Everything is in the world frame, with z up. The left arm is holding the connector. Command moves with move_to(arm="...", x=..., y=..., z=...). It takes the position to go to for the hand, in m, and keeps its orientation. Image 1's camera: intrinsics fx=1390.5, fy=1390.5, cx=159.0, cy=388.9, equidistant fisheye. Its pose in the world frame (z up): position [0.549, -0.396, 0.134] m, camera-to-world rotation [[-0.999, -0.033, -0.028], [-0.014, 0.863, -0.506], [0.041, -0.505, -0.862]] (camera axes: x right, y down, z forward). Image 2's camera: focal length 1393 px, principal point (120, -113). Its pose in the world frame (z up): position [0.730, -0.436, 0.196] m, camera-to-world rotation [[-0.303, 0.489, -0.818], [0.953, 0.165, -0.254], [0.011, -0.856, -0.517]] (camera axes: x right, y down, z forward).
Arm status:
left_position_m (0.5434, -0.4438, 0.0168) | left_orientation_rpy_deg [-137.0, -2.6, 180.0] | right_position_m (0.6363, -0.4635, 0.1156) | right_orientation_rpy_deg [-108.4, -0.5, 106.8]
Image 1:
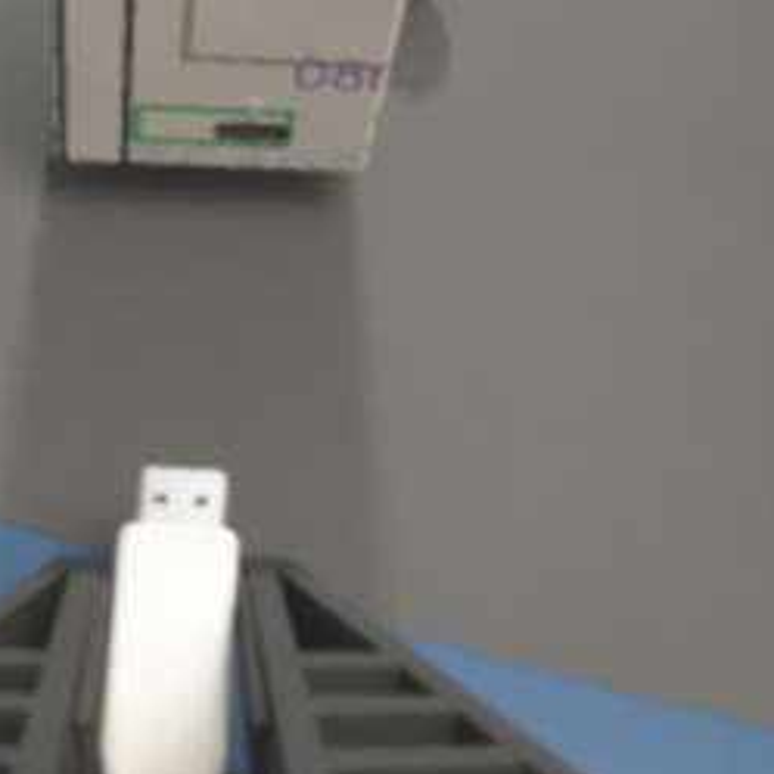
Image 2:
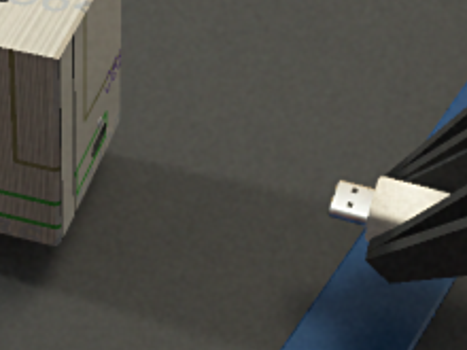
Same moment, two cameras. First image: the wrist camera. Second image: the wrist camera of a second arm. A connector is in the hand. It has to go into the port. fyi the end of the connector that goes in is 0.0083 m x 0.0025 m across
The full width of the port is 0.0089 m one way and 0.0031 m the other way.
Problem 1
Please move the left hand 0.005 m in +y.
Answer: move_to(arm="left", x=0.5434, y=-0.4388, z=0.0168)
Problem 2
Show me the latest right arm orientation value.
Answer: [-108.4, -0.5, 106.8]
